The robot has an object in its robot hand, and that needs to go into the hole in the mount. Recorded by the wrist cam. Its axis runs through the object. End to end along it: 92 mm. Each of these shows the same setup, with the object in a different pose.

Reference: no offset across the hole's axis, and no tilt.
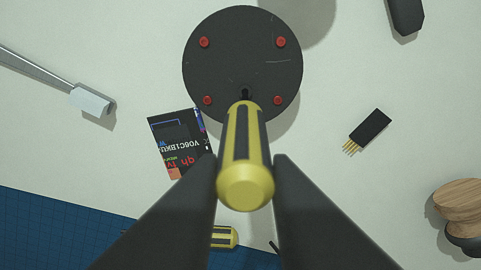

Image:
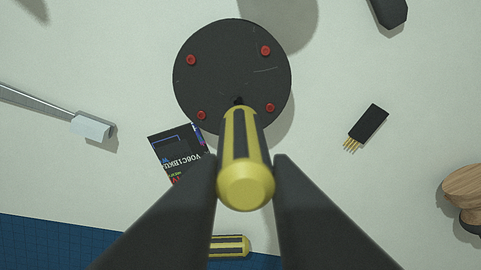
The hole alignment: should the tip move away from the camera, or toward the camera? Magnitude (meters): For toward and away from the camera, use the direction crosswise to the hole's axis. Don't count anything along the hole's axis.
Away, 0.0025 m
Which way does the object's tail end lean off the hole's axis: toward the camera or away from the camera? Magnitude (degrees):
Toward, 2 degrees
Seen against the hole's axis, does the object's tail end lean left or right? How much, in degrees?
Right, 2 degrees
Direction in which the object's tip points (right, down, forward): [-0.02, -0.37, 0.93]

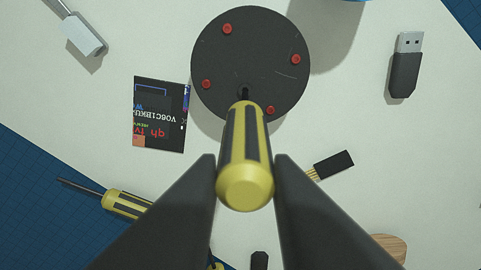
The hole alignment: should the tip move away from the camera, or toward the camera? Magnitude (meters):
0.0000 m
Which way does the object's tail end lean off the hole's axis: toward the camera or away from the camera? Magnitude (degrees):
0 degrees
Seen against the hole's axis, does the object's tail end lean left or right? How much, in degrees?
0 degrees
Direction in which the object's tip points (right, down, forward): [0.02, -0.41, 0.91]

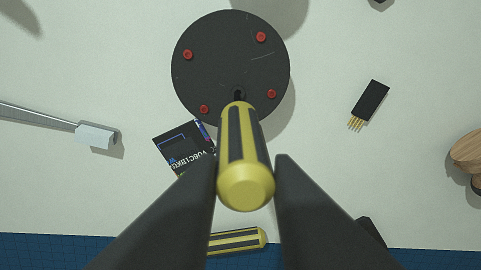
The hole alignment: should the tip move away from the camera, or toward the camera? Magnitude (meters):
Away, 0.0008 m
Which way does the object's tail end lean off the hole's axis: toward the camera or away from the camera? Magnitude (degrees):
0 degrees
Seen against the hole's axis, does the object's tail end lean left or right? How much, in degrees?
0 degrees
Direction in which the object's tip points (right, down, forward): [-0.04, -0.41, 0.91]

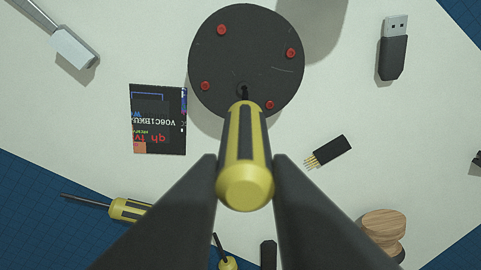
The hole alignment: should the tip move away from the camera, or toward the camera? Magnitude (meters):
0.0000 m
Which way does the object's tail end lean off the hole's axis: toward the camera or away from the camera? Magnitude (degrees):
Toward, 3 degrees
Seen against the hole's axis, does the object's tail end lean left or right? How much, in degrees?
Left, 5 degrees
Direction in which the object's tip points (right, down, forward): [0.02, -0.41, 0.91]

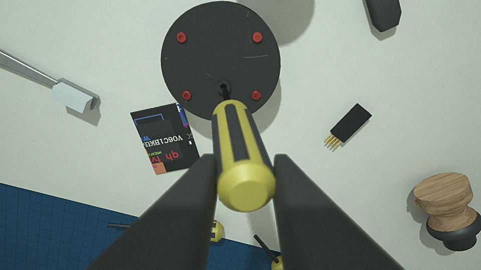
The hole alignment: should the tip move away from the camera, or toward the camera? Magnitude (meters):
Toward, 0.0007 m
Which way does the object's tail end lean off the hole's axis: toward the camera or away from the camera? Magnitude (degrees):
Toward, 2 degrees
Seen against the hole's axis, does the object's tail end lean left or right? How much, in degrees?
Right, 7 degrees
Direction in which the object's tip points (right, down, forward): [-0.11, -0.42, 0.90]
